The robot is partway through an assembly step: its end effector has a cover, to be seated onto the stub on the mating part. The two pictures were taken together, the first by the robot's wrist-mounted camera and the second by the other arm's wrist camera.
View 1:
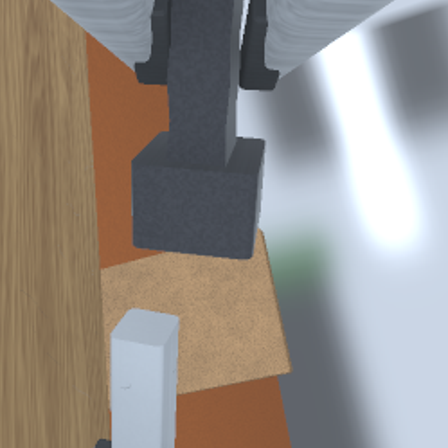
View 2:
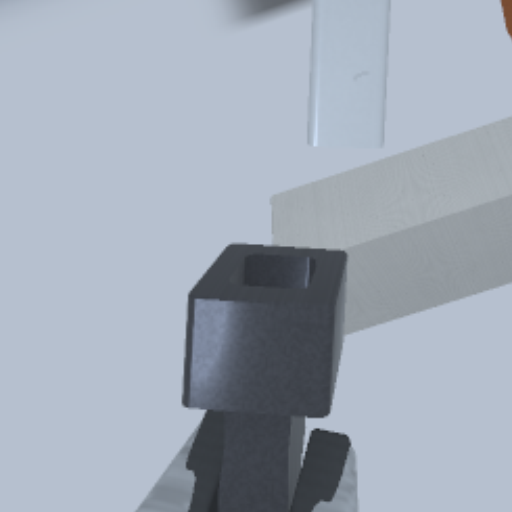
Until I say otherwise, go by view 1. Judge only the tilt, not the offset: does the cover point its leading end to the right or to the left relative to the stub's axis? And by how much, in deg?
1° right
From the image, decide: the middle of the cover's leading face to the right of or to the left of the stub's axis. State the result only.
Right
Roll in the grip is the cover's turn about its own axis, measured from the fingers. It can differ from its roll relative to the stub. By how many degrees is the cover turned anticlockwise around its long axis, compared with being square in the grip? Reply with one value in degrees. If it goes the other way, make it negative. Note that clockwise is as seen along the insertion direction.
-9
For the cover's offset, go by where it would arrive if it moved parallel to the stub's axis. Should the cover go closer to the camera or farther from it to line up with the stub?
Farther
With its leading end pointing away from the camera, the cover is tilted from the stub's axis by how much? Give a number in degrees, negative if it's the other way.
+4
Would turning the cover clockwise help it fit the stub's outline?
Yes.
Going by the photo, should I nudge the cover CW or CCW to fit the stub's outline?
Nudge it 5° CW.
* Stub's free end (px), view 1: (145,326)
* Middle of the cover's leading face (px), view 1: (201,228)
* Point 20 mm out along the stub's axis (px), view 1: (147,225)
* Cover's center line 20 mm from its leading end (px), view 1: (205,115)
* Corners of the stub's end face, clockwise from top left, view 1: (130,307), (180,316), (163,347), (107,337)
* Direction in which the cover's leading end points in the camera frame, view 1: [-0.04, 0.94, 0.33]
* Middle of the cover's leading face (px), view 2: (275,270)
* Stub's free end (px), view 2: (345,137)
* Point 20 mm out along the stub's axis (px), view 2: (339,277)
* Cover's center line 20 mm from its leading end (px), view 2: (267,411)
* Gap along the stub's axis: 20.0 mm
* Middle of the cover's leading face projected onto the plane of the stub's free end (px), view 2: (281,132)
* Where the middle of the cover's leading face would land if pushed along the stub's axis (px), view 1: (196,329)
